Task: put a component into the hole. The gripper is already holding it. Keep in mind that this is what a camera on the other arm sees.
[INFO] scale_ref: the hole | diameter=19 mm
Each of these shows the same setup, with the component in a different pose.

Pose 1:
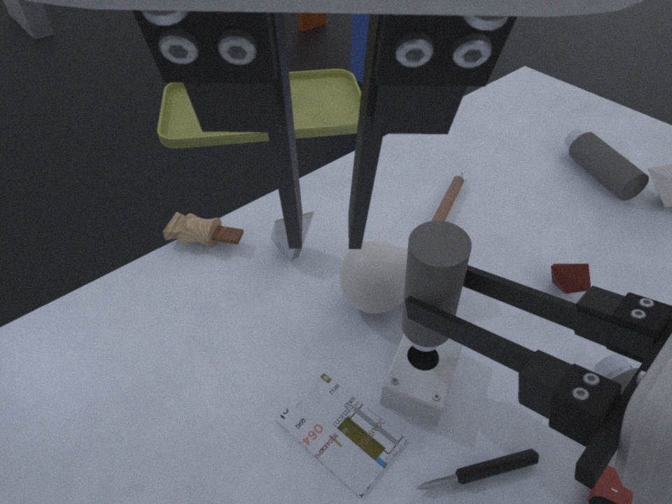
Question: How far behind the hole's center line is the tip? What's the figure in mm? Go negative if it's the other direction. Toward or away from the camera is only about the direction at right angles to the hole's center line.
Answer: 1.2

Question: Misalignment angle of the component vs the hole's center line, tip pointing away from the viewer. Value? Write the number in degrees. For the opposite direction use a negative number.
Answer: 4
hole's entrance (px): (423, 356)
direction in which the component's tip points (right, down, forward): [0.06, 0.65, 0.76]
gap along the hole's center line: 17.3 mm

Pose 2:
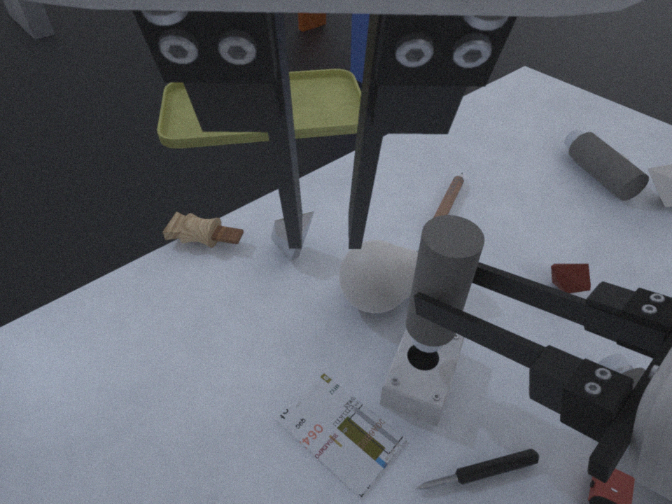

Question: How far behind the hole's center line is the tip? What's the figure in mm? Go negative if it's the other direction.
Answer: 0.0

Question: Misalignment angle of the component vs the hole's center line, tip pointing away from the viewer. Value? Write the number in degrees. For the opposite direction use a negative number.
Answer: 0
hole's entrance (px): (423, 356)
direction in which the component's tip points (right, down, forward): [-0.01, 0.70, 0.72]
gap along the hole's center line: 18.3 mm

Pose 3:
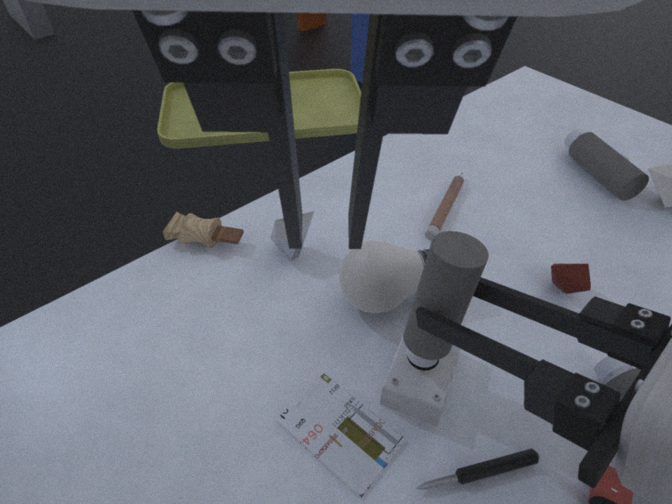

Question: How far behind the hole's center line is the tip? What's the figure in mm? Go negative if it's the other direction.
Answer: -1.7

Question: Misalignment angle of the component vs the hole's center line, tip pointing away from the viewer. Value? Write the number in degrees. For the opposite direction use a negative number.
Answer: -7
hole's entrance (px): (423, 356)
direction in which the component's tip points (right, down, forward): [-0.11, 0.76, 0.64]
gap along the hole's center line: 3.7 mm
